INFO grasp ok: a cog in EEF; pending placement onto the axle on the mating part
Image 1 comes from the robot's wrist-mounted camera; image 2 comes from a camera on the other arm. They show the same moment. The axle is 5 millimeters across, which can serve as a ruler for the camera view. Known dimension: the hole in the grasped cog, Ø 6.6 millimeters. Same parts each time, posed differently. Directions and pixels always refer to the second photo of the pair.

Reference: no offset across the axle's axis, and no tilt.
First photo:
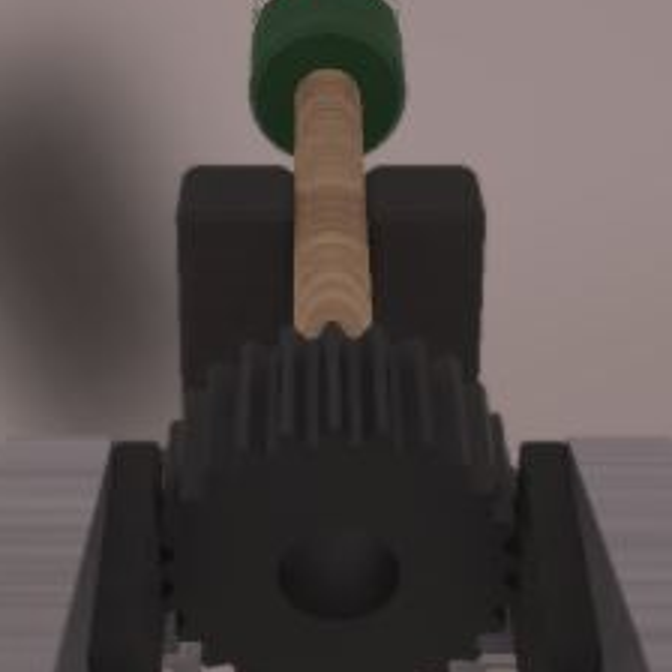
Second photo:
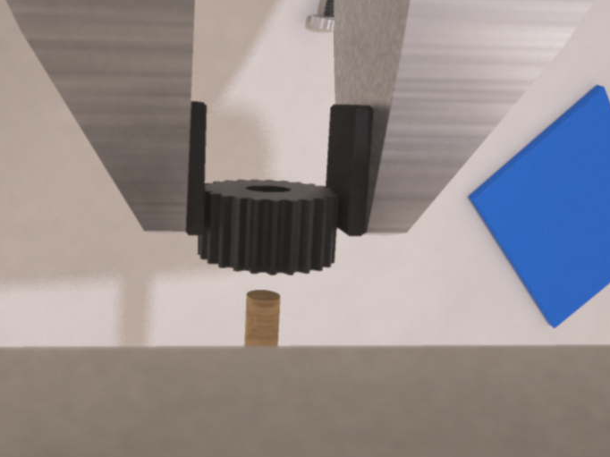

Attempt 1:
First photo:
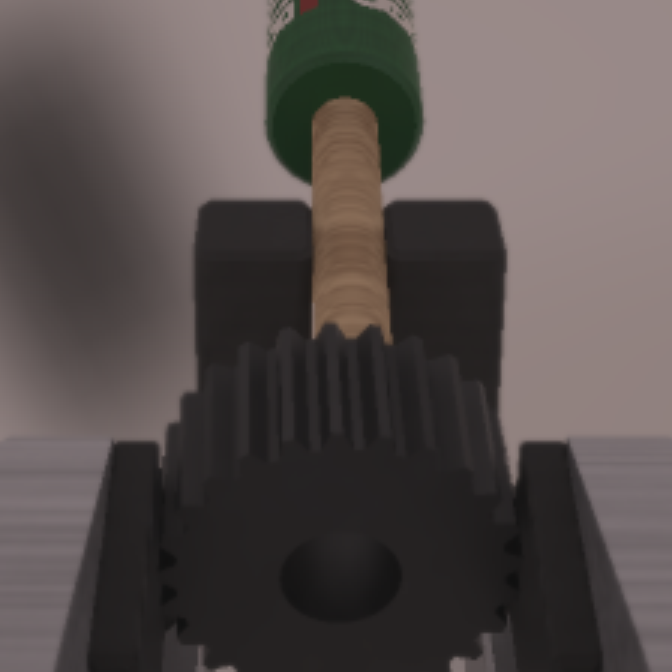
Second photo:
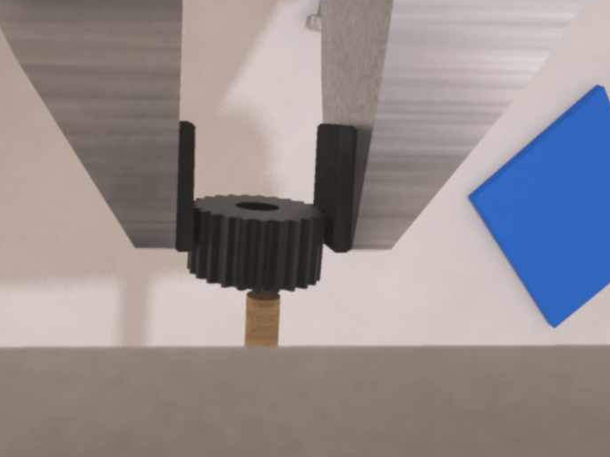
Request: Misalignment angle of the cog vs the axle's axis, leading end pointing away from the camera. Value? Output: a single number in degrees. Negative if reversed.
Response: 0
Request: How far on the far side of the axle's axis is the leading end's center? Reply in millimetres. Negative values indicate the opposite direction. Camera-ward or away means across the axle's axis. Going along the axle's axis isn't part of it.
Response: 2
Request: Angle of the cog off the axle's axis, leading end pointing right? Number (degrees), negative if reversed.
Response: -1
